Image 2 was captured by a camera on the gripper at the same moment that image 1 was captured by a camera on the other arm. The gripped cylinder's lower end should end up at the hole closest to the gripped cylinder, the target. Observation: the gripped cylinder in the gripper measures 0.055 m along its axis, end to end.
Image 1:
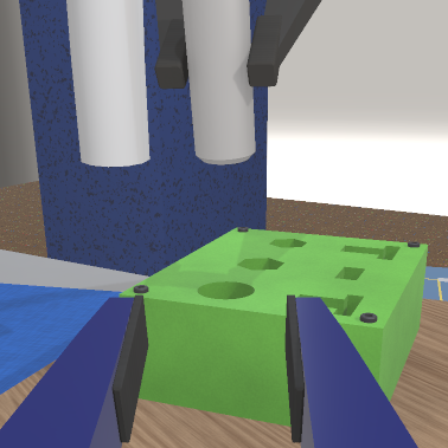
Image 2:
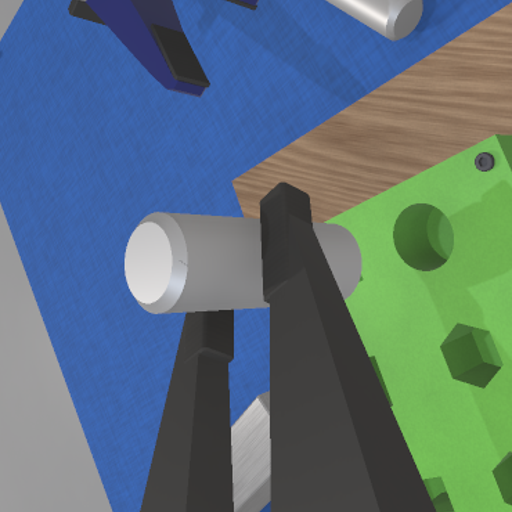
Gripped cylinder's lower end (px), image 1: [225, 158]
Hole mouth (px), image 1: [226, 290]
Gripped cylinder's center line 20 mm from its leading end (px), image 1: [221, 93]
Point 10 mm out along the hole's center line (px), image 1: [225, 262]
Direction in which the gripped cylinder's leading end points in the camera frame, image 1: [0.05, 0.87, 0.50]
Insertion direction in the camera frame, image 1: [0.00, 0.93, 0.38]
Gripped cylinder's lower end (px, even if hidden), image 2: [335, 263]
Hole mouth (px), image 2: [422, 237]
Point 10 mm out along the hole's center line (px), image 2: [404, 240]
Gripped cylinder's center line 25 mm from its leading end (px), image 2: [262, 263]
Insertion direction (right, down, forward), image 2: [0.67, -0.07, 0.74]
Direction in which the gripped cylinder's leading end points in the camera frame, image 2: [0.71, 0.07, 0.70]
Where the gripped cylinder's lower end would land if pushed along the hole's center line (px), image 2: [426, 243]
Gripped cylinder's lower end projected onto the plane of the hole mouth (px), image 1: [227, 288]
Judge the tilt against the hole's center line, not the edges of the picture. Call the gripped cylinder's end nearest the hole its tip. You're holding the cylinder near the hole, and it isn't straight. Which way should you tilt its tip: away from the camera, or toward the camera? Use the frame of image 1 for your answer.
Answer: toward
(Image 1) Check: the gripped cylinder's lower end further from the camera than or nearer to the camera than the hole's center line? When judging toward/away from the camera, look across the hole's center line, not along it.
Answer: Further
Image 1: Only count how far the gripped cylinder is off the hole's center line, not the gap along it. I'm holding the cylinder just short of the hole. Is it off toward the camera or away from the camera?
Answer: It's off away from the camera.
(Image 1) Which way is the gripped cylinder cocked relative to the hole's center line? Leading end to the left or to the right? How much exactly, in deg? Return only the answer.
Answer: 3° right
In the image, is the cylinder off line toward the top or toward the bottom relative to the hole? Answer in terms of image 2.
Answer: Toward the bottom
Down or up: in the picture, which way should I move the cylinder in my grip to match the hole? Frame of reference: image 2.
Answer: up
